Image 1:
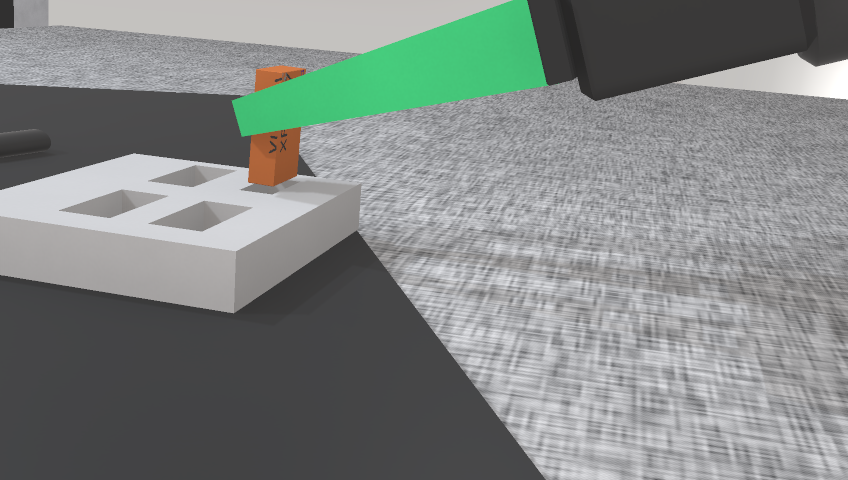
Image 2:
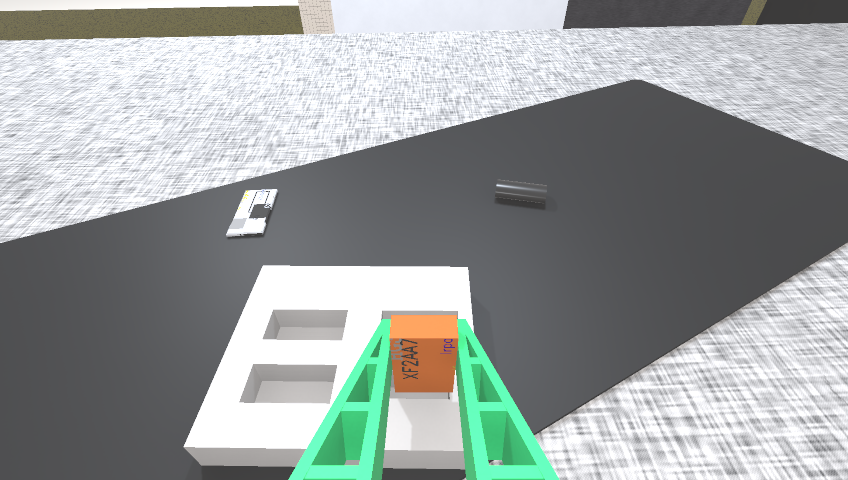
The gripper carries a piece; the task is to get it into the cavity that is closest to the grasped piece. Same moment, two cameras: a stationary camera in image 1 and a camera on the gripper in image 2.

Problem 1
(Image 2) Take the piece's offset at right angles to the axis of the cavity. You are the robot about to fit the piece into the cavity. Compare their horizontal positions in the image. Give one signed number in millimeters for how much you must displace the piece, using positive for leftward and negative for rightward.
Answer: +2.0 mm
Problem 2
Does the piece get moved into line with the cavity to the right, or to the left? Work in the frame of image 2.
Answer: left
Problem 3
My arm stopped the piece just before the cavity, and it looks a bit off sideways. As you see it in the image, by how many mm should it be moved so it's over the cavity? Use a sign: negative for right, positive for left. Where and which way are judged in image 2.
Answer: +2.0 mm
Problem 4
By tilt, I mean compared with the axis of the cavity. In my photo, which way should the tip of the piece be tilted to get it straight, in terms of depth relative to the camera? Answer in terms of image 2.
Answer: Toward the camera
